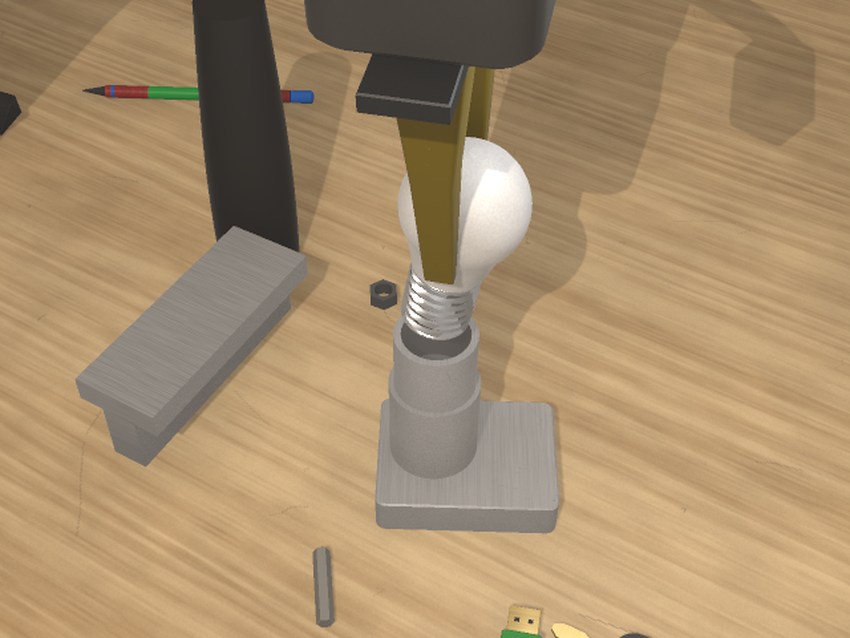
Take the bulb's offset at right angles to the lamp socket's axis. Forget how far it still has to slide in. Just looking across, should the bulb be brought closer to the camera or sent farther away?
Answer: farther away

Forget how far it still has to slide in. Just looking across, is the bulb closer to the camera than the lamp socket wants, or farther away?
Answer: closer

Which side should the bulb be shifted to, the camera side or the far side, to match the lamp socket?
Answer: The far side, 7.1 mm.

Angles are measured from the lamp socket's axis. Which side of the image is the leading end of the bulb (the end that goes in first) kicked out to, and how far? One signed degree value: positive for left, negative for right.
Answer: 9°
